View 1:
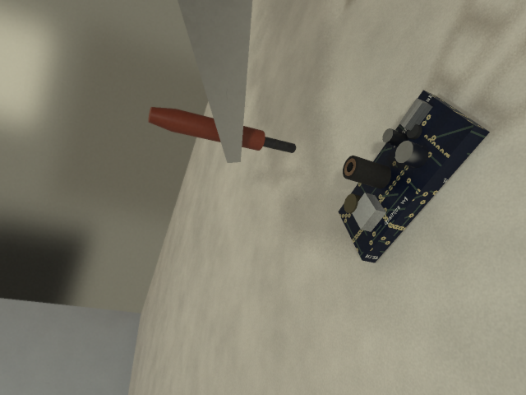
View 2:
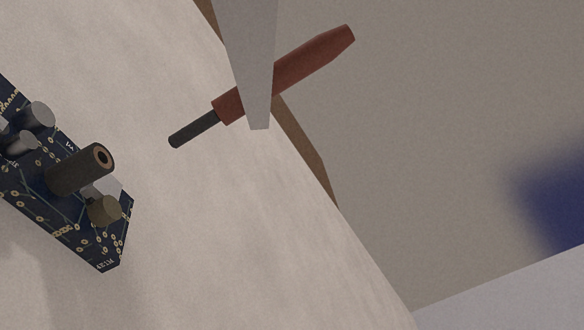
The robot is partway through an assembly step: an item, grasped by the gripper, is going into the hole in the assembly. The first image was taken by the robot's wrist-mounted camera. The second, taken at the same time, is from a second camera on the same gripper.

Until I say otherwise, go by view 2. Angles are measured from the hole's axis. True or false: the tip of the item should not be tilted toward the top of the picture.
False

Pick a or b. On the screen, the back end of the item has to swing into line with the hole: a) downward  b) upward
a

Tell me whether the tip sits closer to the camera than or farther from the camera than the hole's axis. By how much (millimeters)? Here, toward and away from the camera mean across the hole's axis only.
5 mm closer

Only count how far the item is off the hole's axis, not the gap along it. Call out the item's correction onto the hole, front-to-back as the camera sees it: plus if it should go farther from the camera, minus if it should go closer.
+5 mm

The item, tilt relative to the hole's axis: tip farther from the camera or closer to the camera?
closer

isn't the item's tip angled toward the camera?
yes

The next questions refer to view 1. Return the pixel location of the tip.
[294, 148]

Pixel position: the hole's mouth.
[350, 167]

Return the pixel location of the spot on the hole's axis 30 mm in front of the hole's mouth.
[276, 144]

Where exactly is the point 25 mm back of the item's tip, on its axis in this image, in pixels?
[230, 133]

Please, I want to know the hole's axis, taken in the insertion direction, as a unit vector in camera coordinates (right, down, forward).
[0.92, 0.23, 0.33]

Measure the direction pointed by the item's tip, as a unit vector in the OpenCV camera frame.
[0.89, 0.14, 0.44]

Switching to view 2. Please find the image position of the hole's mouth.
[102, 157]

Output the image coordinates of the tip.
[171, 143]

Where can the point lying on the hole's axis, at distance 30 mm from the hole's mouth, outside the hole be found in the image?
[199, 105]

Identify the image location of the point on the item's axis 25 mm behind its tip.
[257, 89]

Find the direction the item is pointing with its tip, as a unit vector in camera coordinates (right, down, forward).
[-0.85, 0.52, 0.07]

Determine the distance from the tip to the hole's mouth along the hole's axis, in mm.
20

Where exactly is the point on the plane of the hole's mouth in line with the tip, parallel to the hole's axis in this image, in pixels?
[104, 179]

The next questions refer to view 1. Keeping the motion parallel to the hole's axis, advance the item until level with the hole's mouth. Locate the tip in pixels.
[340, 163]

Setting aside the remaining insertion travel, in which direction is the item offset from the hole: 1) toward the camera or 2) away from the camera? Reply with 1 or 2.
2

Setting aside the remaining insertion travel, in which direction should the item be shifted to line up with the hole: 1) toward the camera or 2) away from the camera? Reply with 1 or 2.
1
